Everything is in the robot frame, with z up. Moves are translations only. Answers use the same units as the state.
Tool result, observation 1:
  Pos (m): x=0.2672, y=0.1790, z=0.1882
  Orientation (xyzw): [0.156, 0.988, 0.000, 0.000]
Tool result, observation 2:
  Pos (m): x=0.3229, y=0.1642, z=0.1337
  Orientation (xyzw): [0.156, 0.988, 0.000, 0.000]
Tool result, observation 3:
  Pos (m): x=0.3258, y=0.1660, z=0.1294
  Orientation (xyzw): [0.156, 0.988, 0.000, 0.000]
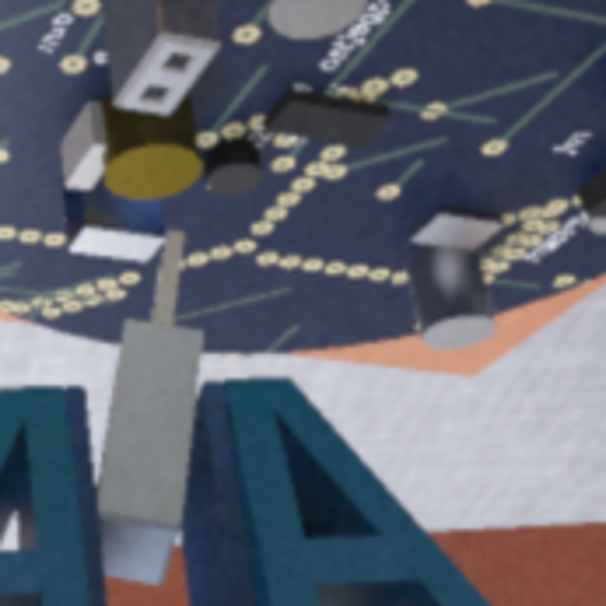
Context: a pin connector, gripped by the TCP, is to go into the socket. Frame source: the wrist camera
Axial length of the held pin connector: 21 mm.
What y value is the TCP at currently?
0.1660 m

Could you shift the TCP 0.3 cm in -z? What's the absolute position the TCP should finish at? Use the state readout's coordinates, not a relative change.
x=0.3258, y=0.1660, z=0.1264

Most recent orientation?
[0.156, 0.988, 0.000, 0.000]

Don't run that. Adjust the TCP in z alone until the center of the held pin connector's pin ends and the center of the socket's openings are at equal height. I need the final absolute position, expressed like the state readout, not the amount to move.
x=0.3258, y=0.1660, z=0.1156
